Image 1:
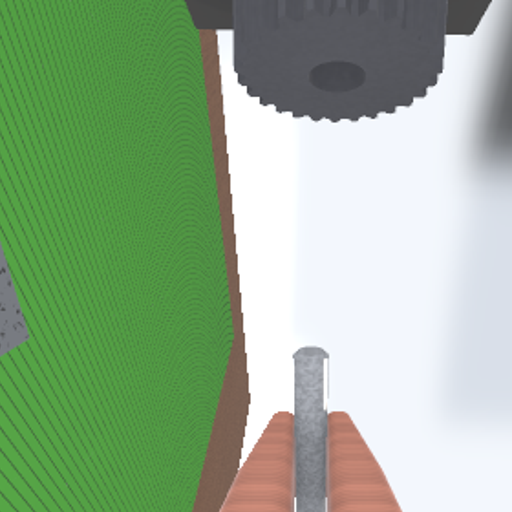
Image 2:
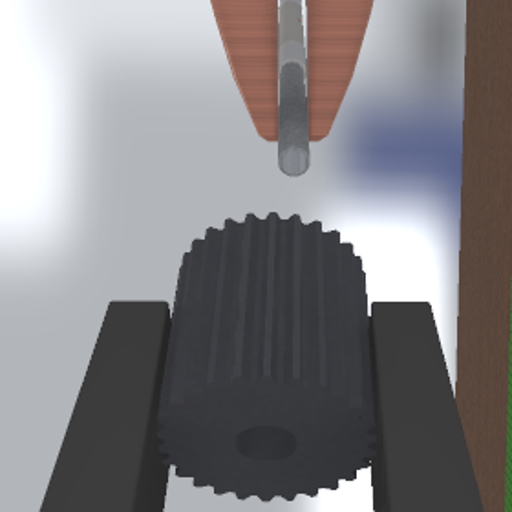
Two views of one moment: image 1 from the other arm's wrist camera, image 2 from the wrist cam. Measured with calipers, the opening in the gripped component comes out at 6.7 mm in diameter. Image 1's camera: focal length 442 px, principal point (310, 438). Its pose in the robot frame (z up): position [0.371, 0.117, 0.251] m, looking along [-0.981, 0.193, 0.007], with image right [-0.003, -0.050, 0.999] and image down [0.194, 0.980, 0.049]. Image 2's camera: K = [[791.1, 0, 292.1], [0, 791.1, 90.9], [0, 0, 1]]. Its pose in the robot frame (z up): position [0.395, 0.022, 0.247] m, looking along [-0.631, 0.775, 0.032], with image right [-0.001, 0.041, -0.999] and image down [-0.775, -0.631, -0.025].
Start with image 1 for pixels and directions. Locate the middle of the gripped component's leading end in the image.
(337, 77)
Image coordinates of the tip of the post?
(310, 351)
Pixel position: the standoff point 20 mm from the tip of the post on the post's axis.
(310, 203)
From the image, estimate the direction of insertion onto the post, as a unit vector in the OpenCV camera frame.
[0.00, 0.85, 0.53]
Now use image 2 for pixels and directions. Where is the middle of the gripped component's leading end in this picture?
(272, 278)
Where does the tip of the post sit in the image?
(294, 163)
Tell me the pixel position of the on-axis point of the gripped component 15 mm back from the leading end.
(268, 381)
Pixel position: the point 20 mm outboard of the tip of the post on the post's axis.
(295, 218)
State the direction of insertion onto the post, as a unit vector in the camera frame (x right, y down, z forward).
[-0.01, -0.31, 0.95]
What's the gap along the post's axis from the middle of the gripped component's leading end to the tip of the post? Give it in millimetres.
32.8 mm
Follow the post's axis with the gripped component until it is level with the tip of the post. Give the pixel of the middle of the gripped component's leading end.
(275, 174)
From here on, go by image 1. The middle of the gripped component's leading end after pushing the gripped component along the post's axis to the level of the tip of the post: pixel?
(330, 346)
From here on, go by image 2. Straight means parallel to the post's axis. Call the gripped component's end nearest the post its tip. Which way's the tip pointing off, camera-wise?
Toward the camera.
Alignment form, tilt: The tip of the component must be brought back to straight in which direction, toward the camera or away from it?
The tip must be brought back 17° away from the camera.
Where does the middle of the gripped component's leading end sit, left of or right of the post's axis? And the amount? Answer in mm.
left, 3.1 mm
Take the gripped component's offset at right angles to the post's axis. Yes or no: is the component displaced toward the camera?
No
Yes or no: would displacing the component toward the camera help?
Yes
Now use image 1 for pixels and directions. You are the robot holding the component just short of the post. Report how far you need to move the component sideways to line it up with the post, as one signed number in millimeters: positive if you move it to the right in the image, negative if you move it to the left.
-3.0 mm
